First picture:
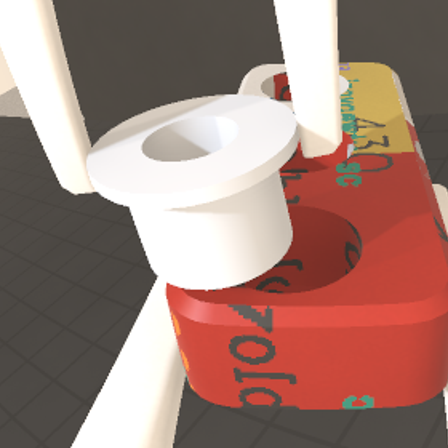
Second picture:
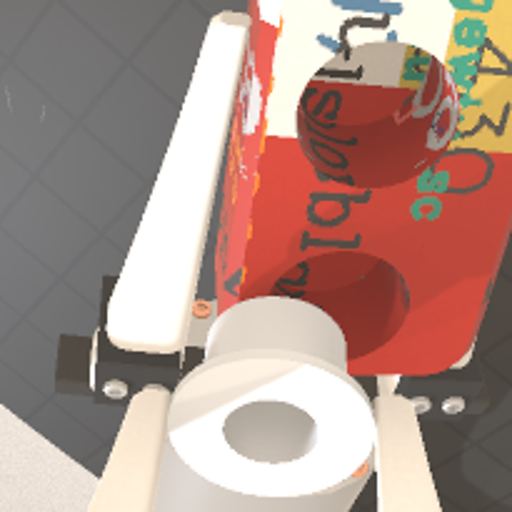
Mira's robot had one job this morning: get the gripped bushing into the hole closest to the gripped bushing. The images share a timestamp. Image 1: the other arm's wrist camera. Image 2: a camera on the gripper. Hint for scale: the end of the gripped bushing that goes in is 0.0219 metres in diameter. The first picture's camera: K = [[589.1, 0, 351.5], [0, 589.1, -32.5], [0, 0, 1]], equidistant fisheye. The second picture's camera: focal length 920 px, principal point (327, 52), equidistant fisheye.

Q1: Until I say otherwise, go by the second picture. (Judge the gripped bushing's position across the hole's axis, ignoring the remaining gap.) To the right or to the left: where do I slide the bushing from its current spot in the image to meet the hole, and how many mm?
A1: To the right, 10.6 mm
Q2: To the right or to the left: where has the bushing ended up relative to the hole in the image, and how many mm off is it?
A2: To the left, 10.6 mm
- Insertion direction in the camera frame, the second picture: [-0.13, -0.42, 0.90]
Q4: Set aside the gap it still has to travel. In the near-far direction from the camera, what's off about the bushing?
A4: It's too far from the camera.
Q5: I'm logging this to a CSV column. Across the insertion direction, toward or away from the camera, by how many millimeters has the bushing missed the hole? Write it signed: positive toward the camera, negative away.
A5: -2.5
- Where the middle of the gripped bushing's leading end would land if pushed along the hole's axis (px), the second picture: (274, 332)
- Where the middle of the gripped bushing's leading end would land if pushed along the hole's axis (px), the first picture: (223, 264)
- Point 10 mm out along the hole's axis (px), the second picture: (346, 352)
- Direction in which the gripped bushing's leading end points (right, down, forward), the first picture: [0.14, 0.97, 0.18]
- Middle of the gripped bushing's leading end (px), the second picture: (276, 349)
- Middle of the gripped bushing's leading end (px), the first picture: (219, 242)
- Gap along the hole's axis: 4.2 mm
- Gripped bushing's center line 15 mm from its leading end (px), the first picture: (194, 156)
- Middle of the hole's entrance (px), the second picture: (337, 309)
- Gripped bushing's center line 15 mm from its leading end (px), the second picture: (271, 418)
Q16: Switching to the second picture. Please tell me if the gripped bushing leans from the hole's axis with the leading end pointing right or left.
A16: Right
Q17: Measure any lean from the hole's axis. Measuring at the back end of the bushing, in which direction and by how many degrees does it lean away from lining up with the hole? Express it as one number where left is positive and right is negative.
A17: +7°
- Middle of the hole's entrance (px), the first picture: (287, 245)
